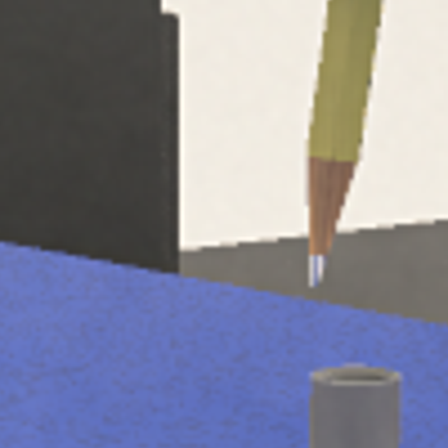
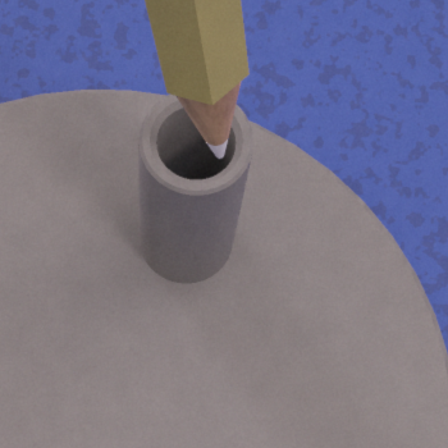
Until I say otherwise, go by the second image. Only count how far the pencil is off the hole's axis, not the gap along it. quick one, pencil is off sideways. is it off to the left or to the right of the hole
to the right

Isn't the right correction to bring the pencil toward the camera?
No

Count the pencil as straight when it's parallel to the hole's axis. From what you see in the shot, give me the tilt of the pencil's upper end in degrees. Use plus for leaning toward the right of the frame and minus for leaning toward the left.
-8.4°

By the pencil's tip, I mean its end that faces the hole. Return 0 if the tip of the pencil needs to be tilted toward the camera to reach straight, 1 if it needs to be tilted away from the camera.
1

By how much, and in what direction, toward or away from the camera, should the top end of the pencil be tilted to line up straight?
2.0° toward the camera
